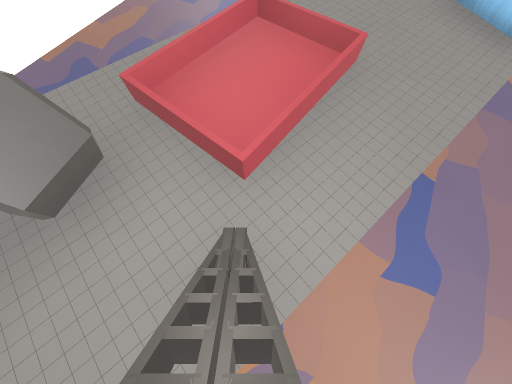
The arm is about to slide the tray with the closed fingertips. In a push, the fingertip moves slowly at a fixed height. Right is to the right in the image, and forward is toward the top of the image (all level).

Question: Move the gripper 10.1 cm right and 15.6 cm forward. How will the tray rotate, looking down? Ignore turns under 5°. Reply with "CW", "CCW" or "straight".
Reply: straight

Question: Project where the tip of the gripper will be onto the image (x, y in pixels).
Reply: [368, 40]
